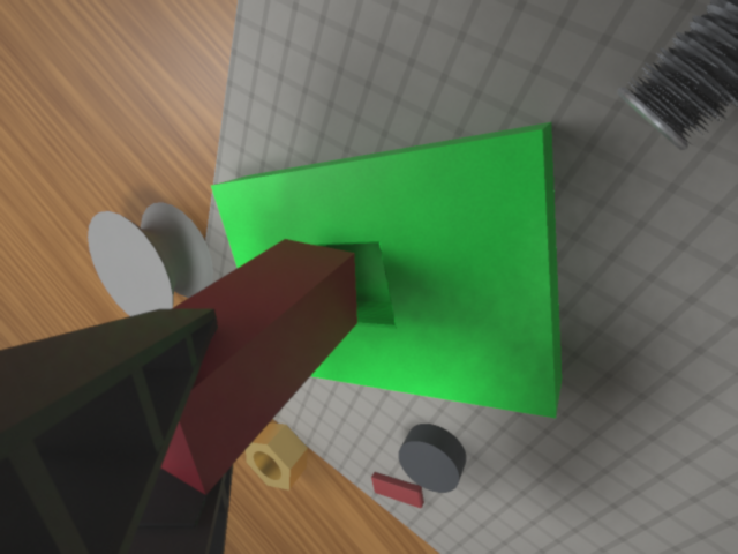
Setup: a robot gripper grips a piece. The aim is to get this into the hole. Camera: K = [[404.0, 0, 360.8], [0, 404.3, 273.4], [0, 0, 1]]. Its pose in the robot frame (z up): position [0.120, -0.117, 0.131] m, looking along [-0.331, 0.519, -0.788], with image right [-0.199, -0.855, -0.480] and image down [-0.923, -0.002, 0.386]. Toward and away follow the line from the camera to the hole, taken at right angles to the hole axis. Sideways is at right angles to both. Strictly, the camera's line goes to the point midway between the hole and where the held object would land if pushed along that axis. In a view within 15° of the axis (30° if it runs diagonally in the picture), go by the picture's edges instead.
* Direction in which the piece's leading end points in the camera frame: [0.47, -0.45, 0.76]
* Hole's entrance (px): [348, 285]
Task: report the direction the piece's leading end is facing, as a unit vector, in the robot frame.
[0.07, 0.00, -1.00]
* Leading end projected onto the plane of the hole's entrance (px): [335, 271]
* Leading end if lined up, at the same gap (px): [335, 296]
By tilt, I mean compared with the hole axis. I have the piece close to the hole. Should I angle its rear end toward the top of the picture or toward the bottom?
Top
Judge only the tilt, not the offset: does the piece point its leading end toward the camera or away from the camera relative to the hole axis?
Toward
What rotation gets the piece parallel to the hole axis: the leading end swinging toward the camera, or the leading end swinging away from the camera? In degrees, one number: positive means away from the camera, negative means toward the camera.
2.1
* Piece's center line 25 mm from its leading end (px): [275, 320]
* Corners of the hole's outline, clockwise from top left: [304, 246], [378, 243], [394, 326], [323, 321]
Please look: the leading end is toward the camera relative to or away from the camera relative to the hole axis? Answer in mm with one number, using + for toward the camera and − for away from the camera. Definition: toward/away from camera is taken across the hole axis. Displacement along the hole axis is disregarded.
-0.8
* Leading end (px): [321, 281]
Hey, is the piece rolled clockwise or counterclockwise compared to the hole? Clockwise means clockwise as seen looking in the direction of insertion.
Clockwise
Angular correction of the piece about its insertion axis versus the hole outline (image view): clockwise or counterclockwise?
counterclockwise
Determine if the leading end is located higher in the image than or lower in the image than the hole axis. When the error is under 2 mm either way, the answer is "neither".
Higher
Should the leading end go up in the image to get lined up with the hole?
No
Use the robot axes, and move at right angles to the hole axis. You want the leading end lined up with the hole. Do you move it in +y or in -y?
-y
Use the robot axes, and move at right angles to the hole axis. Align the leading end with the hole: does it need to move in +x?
No
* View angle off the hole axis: 40.5 deg
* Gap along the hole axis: 9.0 mm
